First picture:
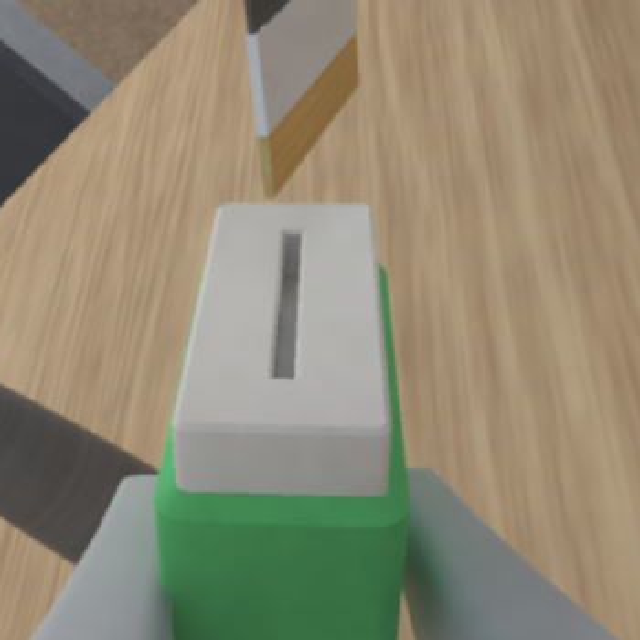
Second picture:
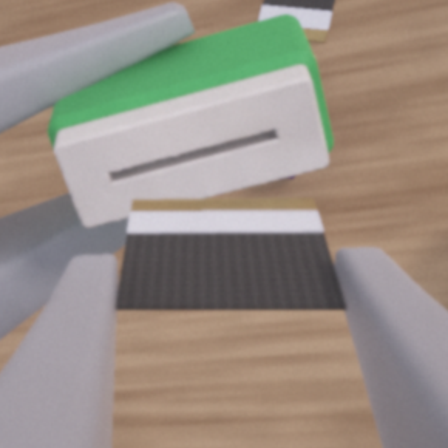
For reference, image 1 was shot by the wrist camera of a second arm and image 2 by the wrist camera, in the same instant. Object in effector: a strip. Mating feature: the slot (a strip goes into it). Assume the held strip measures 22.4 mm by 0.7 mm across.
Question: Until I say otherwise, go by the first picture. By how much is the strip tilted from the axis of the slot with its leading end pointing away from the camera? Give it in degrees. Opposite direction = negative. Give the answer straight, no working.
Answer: 0

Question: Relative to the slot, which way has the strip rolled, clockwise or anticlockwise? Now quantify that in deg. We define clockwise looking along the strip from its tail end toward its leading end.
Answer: clockwise, 15°

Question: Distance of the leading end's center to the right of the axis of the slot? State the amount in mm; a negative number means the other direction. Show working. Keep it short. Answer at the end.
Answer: Leading end at (317, 135), slot at (289, 294)
Gap along the axis ≈ 10.9 mm
Pushed straight in, it lands at (314, 275)
Its miss has a component of 24.5 px to the right
Scale that way ≈ 13.38 px/mm
Offset = 24.5 / 13.38 = 1.8 mm
=> 1.8

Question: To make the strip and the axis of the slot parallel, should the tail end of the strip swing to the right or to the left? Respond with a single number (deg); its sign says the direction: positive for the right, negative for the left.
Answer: 6

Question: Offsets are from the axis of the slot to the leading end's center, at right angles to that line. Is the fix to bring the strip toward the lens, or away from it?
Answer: Toward the lens, 3.2 mm.

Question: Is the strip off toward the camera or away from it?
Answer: away
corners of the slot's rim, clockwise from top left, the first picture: (284, 230), (301, 230), (294, 376), (272, 376)
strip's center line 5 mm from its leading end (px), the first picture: (311, 63)
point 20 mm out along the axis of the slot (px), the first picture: (291, 10)
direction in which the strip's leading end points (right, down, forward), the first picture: [0.13, 0.82, 0.56]
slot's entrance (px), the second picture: (191, 157)
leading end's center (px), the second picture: (222, 200)
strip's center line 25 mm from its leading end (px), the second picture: (229, 297)
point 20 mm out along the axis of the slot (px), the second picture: (196, 231)
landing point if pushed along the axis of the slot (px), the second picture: (218, 162)

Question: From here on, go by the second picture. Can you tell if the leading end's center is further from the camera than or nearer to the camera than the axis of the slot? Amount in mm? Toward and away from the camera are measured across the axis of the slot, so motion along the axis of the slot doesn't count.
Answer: further, 1.2 mm

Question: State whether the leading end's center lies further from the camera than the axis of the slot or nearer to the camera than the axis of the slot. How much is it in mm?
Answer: further, 1.2 mm

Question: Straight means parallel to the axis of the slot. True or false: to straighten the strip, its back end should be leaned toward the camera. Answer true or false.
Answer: false

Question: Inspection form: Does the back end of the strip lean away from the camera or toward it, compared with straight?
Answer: The back end leans 6° toward the camera.

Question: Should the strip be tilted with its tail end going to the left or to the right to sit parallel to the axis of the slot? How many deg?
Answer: right, 1°
